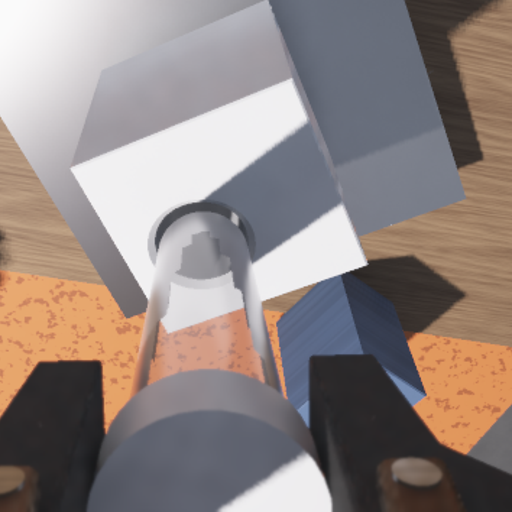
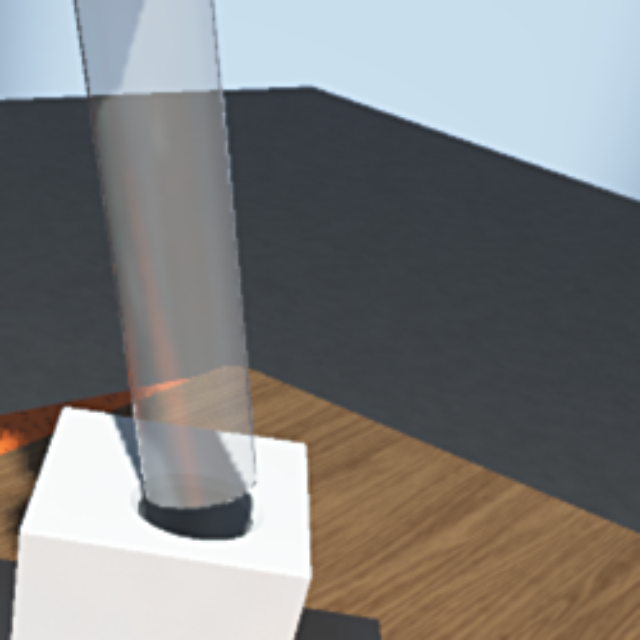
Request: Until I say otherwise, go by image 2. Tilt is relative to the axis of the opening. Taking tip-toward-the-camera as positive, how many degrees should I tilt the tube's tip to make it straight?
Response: -7 degrees
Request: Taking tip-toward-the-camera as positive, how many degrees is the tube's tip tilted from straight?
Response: 7 degrees
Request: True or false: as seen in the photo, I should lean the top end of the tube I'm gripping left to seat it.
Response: False
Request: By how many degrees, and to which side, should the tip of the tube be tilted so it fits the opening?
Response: 17° to the left
